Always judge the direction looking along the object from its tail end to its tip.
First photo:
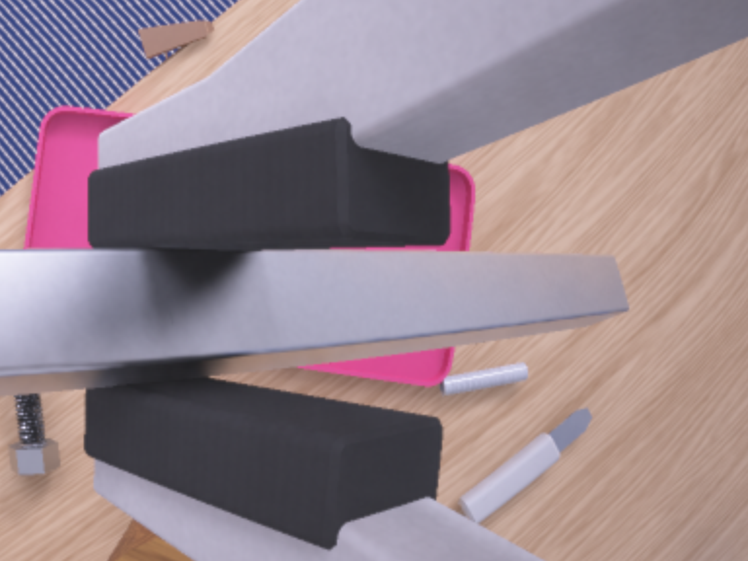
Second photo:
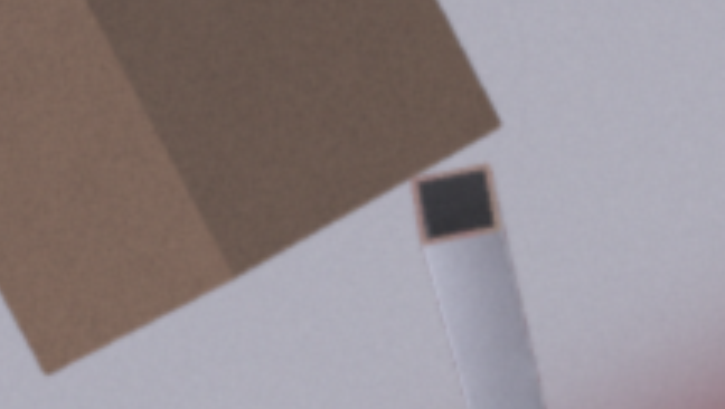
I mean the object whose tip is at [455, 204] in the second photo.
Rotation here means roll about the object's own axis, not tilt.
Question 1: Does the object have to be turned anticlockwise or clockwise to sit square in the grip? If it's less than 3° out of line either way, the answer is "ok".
clockwise
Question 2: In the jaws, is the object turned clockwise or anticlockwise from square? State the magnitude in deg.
19° anticlockwise
